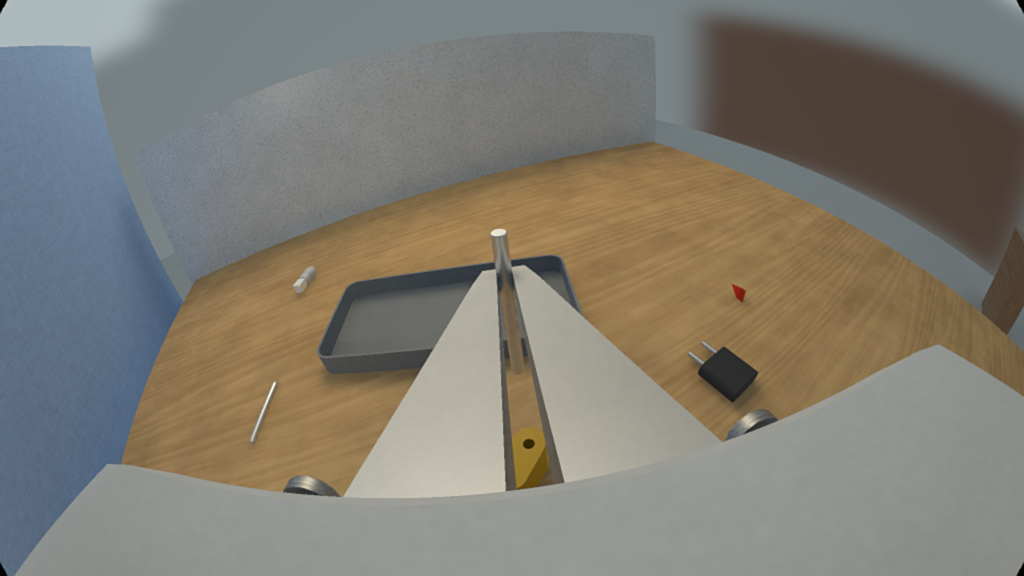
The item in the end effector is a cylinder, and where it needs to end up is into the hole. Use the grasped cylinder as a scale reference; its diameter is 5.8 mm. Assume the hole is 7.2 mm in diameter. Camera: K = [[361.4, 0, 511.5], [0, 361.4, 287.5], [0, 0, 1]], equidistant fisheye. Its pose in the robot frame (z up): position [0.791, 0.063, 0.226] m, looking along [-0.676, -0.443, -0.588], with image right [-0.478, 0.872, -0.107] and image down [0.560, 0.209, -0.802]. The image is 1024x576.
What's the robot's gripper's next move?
It's lined up and straight, so guide it straight in.

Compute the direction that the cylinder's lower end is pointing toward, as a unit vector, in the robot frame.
[0.00, 0.00, -1.00]

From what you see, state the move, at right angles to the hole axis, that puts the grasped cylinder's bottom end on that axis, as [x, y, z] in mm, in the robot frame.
[0.3, 0.0, 0.0]

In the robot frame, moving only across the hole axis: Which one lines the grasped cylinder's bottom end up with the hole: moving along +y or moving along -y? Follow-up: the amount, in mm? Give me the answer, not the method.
0.0 mm
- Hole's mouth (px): (528, 443)
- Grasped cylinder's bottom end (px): (518, 370)
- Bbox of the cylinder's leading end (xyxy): [511, 365, 524, 375]
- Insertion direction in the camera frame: [0.11, 0.80, 0.59]
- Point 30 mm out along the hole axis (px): (524, 417)
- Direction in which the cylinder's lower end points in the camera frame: [0.11, 0.80, 0.59]
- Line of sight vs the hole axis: 29°
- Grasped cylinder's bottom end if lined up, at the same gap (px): (517, 370)
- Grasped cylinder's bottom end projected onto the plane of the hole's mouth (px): (529, 443)
